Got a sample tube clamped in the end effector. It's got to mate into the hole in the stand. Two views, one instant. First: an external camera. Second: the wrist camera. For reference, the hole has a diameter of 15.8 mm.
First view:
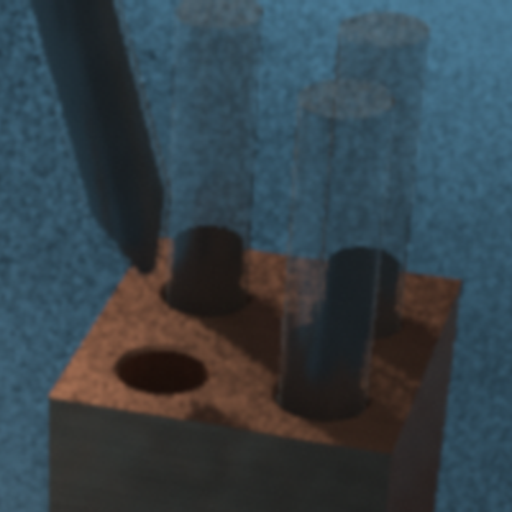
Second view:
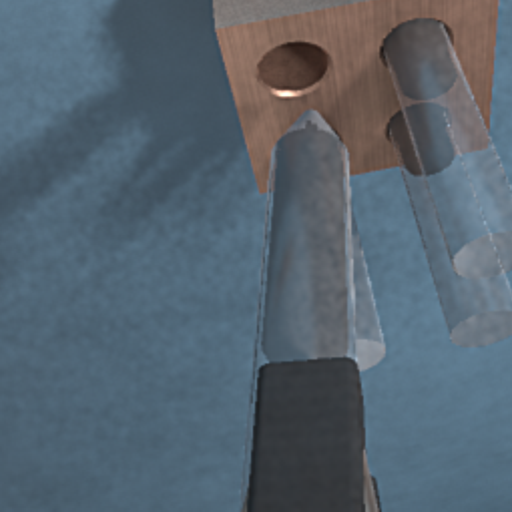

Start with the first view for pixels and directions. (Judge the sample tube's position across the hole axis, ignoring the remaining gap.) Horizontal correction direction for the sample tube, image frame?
right
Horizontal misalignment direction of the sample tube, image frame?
left
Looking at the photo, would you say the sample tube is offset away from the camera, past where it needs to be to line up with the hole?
Yes
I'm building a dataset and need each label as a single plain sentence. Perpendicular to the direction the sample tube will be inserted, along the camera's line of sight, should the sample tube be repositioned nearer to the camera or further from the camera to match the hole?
It should be repositioned nearer to the camera.
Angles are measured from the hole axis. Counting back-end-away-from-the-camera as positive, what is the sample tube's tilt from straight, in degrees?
-4.5 degrees
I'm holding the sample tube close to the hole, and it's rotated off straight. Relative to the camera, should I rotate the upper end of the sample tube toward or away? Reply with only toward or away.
away
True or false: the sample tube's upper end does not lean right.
true
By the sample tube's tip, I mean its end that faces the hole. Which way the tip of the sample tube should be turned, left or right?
It should be turned to the left.
